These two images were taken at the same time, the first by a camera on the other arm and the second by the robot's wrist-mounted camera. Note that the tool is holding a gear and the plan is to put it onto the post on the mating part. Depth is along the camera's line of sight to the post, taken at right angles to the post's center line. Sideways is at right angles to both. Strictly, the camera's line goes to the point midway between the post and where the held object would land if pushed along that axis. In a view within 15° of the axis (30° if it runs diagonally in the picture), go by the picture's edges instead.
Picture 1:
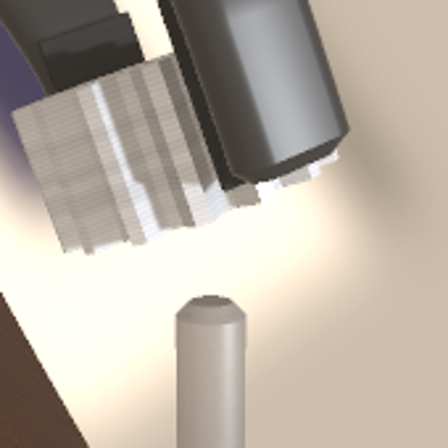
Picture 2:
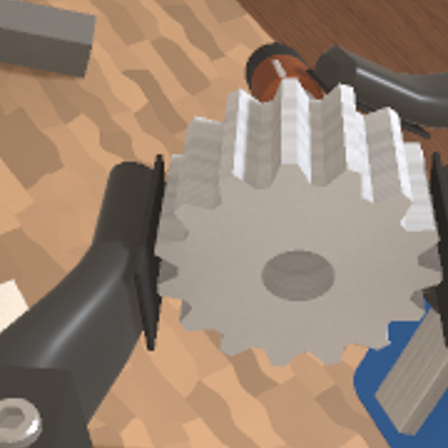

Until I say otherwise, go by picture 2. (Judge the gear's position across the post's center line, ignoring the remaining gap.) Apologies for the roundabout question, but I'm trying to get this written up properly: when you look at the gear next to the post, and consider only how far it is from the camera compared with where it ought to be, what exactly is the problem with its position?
It's too close to the camera
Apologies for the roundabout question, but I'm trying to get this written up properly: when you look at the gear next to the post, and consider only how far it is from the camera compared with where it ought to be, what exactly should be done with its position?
Move it farther from the camera
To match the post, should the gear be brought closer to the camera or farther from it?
Farther
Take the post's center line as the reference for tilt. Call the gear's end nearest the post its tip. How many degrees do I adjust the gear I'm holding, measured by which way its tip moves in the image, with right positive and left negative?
-15°
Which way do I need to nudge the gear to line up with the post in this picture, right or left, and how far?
Right, 5.2 mm
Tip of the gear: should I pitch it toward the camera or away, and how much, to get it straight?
Away, 12°
